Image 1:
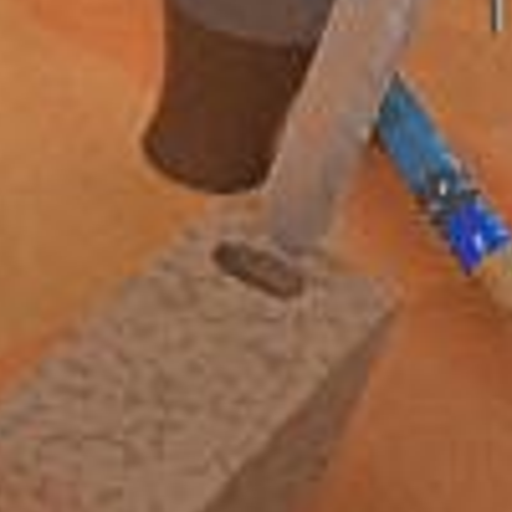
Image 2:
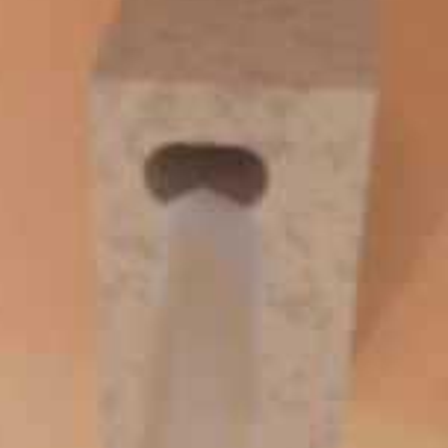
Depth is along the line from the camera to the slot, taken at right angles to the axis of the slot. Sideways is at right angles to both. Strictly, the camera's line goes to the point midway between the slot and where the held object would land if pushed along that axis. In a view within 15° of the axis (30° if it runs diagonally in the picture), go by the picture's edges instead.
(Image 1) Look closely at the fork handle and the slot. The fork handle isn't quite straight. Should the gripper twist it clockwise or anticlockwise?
anticlockwise
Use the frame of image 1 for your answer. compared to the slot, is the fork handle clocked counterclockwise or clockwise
clockwise
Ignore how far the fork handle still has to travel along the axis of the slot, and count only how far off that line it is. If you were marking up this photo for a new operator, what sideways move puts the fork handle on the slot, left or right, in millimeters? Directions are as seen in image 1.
Left, 1.5 mm
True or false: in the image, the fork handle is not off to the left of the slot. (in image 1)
True
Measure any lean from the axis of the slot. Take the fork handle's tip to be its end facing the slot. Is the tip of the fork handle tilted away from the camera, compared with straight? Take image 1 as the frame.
Yes
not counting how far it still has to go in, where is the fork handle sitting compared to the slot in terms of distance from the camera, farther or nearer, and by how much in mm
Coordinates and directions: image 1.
nearer, 0.7 mm
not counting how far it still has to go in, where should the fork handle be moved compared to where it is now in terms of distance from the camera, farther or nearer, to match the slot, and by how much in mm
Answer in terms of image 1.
farther, 0.7 mm
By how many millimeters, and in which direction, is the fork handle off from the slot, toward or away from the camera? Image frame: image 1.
0.7 mm toward the camera
